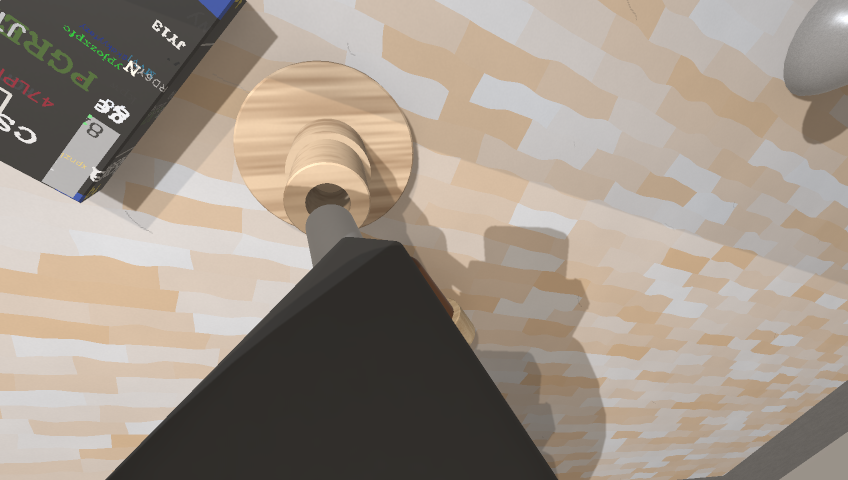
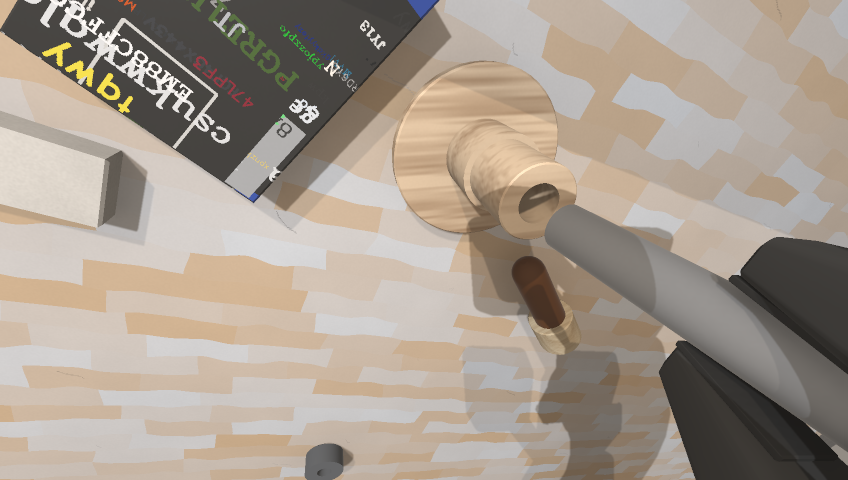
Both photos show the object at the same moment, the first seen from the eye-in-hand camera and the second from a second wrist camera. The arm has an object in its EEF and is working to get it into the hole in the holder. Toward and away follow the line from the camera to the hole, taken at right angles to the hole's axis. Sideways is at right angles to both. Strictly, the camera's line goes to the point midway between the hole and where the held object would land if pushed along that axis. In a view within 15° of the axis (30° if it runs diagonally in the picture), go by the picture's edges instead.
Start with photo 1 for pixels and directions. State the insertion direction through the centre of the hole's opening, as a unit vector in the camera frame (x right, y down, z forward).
[-0.22, -0.50, 0.83]
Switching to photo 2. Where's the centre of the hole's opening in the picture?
(539, 203)
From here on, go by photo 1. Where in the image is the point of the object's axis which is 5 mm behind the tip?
(333, 236)
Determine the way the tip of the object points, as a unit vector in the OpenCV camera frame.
[-0.37, -0.45, 0.82]
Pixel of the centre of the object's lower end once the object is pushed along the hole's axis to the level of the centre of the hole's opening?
(330, 206)
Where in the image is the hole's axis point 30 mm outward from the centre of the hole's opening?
(326, 272)
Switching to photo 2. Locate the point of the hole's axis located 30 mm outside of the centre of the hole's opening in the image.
(622, 272)
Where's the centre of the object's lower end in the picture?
(564, 226)
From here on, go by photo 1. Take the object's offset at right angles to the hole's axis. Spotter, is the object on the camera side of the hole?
No
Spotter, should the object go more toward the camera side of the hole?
Yes
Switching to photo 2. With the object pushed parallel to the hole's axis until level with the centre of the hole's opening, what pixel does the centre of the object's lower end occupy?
(540, 206)
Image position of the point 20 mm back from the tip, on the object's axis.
(642, 272)
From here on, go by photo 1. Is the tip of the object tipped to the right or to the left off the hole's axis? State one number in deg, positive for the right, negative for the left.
-8
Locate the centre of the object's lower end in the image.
(330, 226)
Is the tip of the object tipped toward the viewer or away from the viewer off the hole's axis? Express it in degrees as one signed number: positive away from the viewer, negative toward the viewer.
+4
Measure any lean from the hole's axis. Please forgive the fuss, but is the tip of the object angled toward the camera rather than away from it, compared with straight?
No
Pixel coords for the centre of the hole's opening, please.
(328, 203)
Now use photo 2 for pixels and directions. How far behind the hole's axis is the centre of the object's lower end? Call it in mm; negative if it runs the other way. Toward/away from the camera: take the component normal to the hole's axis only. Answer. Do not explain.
+1
